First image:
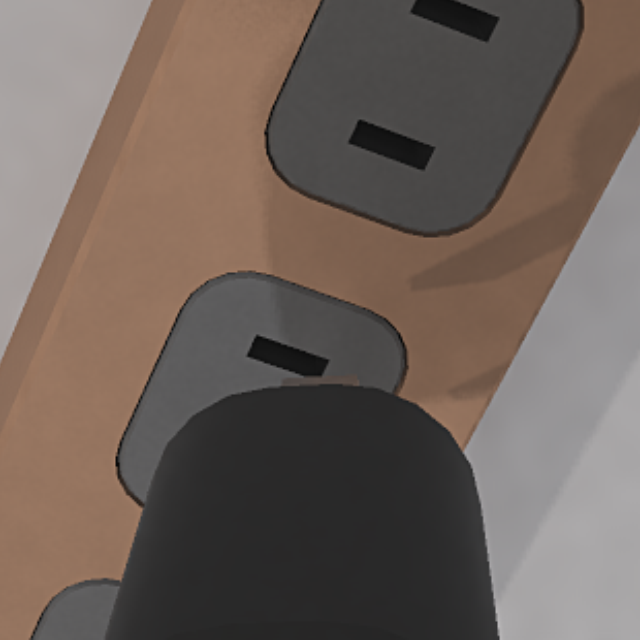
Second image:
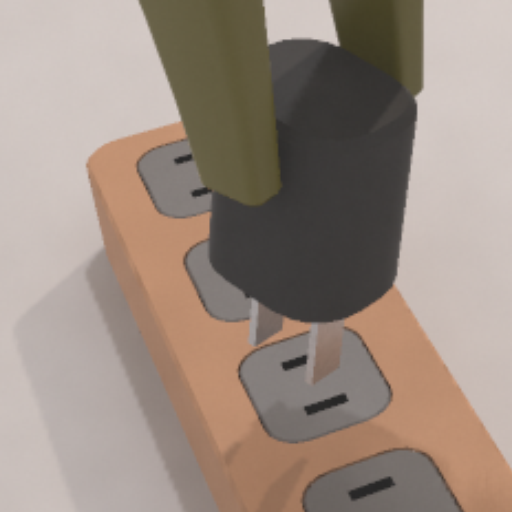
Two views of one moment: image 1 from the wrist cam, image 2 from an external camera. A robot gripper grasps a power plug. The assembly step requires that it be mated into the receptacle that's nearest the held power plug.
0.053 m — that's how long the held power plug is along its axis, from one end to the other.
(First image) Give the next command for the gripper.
Tilt the power plug's rear end 6.0 degrees right and 10.7 degrees away from the camera, pivoting on its tip. Twist it 28.1 degrees clockwise, as seen from its rear end. Move the power plug 5 mm left and 2 mm away from the camera. Then push it straight in.
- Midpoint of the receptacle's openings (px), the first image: (260, 414)
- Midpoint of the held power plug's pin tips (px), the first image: (326, 453)
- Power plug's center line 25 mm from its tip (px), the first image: (316, 607)
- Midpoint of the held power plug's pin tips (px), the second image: (293, 356)
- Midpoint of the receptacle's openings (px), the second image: (314, 382)
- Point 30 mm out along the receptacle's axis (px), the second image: (289, 238)
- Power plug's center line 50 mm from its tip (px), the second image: (317, 106)
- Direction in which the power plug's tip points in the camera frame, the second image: [-0.17, 0.83, 0.52]
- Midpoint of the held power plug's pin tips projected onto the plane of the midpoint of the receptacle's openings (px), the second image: (301, 404)
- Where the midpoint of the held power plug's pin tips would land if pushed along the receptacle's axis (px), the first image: (315, 387)
